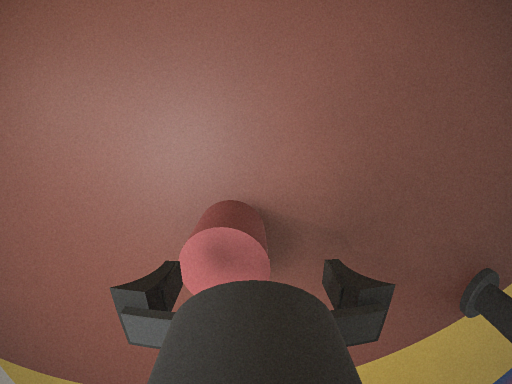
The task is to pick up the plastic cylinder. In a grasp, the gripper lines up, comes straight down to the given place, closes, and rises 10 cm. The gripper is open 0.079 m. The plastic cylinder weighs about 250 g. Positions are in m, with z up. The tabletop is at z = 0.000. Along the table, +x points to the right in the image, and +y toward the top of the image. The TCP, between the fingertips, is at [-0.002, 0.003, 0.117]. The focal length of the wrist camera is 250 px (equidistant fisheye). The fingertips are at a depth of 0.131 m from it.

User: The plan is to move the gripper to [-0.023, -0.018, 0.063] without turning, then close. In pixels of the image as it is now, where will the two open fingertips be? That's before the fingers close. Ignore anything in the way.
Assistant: [176, 260] and [276, 261]

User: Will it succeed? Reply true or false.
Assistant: true
